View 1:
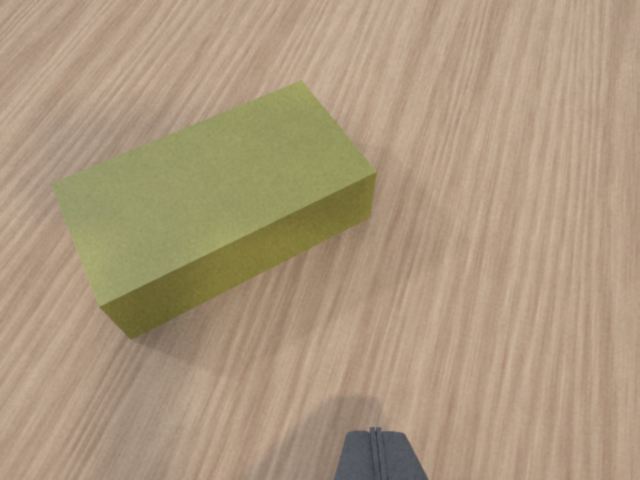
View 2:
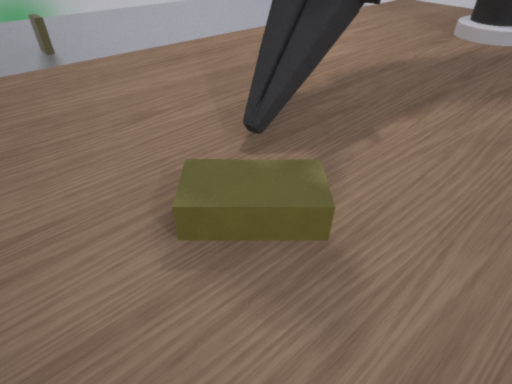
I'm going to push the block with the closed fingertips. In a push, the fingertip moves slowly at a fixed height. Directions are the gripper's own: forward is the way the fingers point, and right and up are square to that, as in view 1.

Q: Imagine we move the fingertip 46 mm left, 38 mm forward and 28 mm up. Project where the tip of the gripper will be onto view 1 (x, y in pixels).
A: (185, 247)

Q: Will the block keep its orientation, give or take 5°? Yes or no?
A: No
